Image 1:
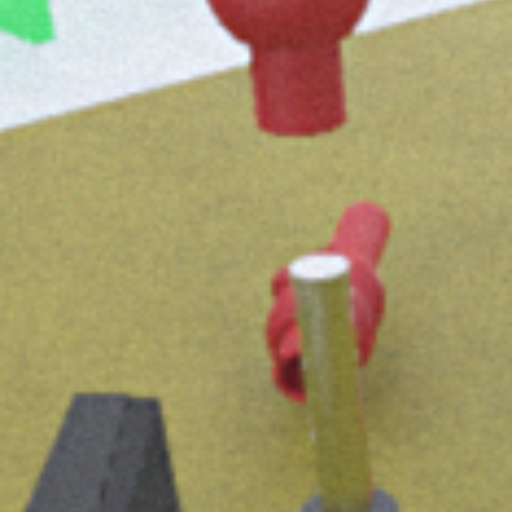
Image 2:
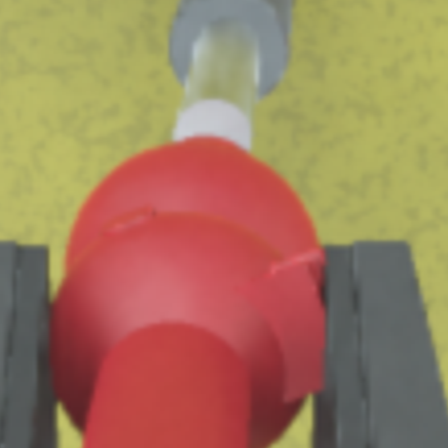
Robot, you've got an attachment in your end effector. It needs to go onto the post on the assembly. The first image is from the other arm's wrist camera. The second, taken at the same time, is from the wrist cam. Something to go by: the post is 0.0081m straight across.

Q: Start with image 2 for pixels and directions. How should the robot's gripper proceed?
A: It's lined up and straight, so push it straight on.
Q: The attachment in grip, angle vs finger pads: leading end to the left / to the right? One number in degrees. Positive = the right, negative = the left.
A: 3
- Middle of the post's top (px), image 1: (319, 266)
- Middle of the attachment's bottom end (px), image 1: (301, 122)
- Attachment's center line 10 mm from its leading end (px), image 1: (294, 49)
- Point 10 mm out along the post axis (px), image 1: (311, 198)
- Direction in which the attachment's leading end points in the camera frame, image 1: [0.01, 0.88, 0.48]
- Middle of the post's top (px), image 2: (213, 137)
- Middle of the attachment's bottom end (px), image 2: (205, 196)
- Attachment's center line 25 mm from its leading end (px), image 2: (189, 294)
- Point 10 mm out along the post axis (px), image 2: (208, 164)
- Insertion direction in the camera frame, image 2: [0.06, -0.37, 0.93]
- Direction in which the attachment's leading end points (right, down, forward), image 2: [0.06, -0.39, 0.92]
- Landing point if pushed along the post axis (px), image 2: (215, 136)
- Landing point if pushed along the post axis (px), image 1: (318, 265)
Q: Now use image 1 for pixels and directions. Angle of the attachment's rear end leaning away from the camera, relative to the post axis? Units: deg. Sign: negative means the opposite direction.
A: 0
